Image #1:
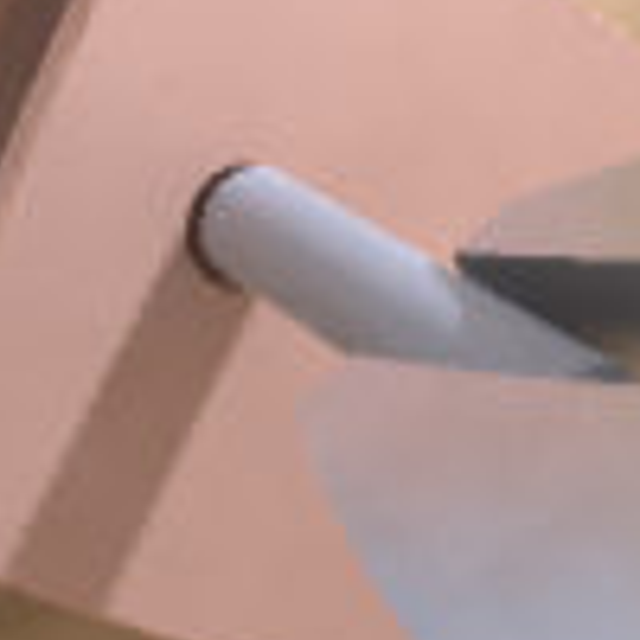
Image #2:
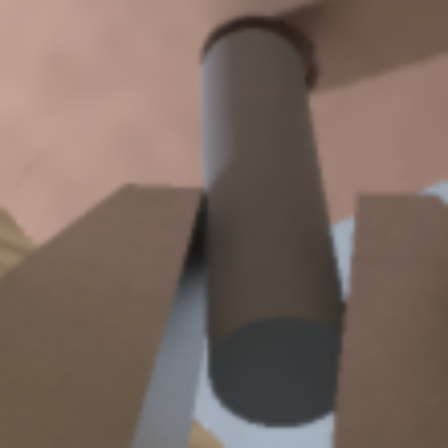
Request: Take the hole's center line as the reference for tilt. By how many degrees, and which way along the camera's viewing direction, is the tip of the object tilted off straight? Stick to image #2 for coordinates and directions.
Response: 11° away from the camera
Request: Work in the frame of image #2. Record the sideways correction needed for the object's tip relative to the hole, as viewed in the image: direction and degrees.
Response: Right, 7°
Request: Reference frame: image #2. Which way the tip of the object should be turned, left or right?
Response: It should be turned to the right.
